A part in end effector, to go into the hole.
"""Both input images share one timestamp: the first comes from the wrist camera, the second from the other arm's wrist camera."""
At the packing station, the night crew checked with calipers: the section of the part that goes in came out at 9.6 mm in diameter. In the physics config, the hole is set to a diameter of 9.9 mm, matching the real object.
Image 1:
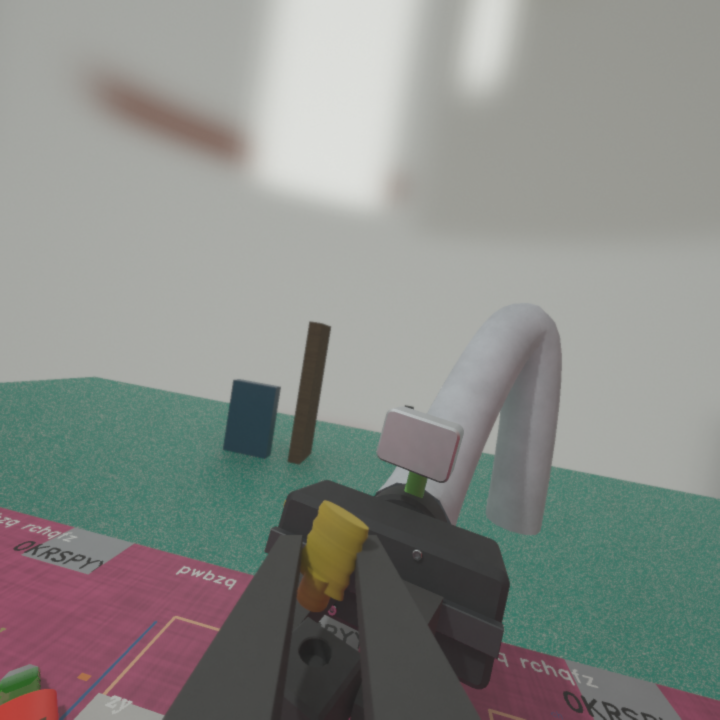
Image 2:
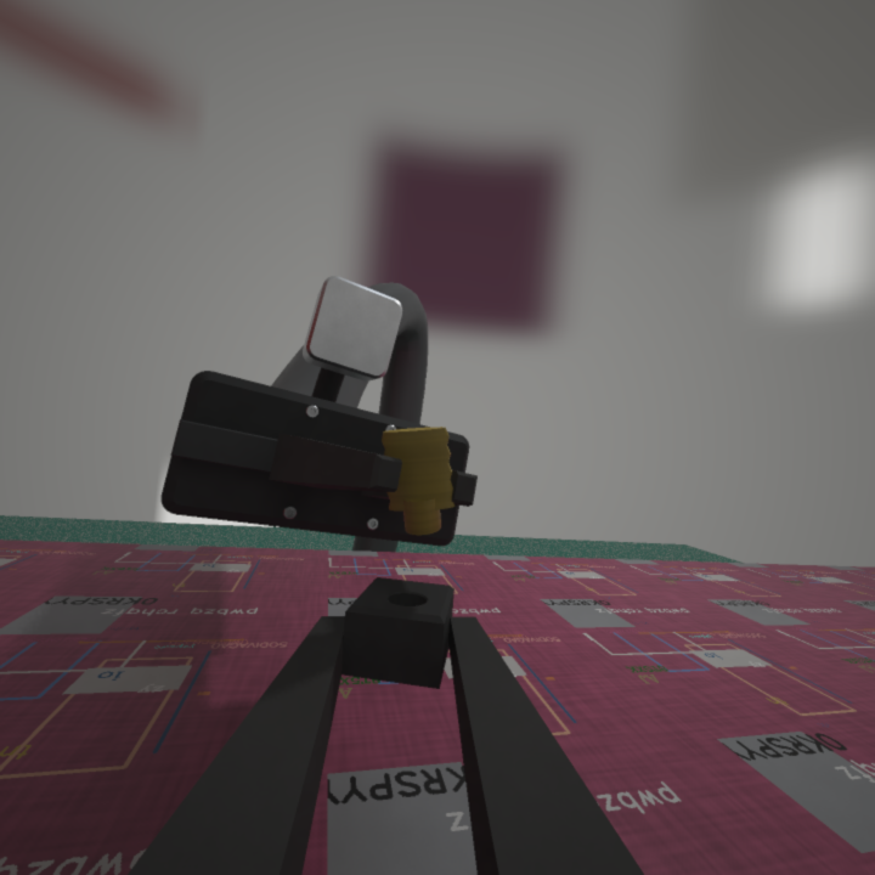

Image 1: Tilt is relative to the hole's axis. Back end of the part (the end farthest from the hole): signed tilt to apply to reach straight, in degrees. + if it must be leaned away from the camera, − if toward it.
-5°
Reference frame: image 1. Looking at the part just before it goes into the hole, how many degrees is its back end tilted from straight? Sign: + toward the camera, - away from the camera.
-5°
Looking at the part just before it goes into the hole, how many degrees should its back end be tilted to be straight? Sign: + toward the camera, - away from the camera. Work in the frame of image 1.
+5°
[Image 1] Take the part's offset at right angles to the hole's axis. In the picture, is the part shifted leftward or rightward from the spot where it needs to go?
It's shifted leftward.
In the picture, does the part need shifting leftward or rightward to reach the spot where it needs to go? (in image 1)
It needs shifting rightward.
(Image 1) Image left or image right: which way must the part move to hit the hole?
Image right
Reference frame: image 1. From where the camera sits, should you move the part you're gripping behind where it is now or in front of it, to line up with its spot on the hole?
Behind
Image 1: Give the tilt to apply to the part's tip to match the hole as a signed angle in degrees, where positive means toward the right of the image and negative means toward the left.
+12°
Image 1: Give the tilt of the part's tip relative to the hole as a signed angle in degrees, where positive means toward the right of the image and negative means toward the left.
-12°
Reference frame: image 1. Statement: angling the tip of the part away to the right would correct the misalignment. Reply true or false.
true
